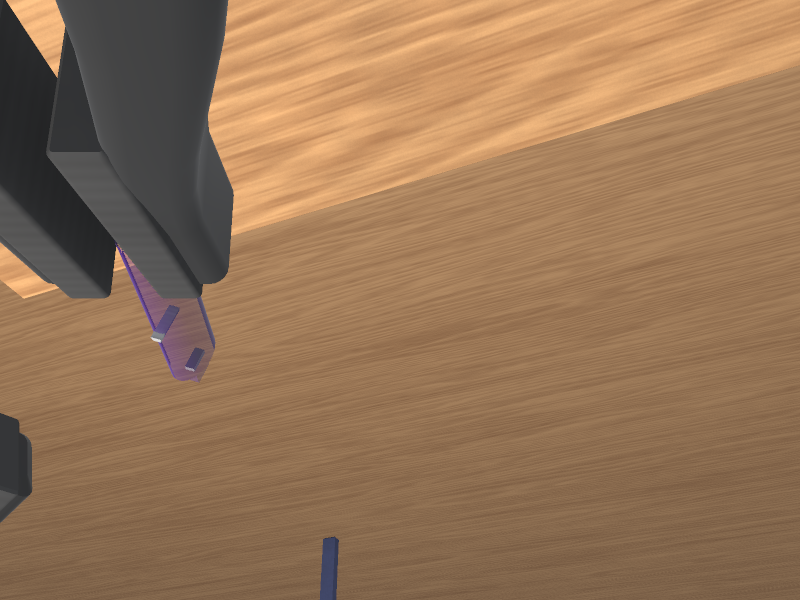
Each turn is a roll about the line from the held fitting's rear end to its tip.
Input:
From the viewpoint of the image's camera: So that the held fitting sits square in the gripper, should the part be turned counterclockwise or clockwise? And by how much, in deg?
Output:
18° counterclockwise
